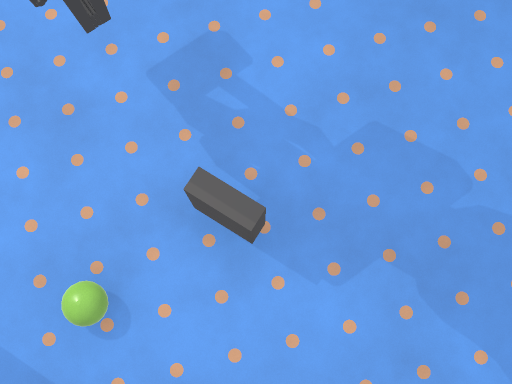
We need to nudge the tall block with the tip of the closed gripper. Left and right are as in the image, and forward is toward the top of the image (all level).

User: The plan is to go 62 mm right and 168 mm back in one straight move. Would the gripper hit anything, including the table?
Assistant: No.
